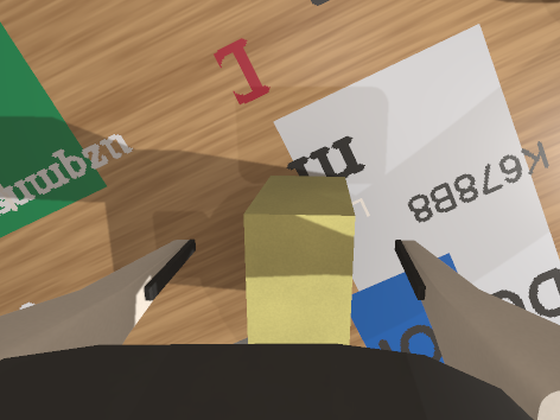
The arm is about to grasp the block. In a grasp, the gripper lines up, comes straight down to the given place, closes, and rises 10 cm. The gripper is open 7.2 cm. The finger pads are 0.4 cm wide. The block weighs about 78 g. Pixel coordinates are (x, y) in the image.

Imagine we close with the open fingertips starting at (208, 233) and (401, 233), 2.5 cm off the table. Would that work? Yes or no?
Yes
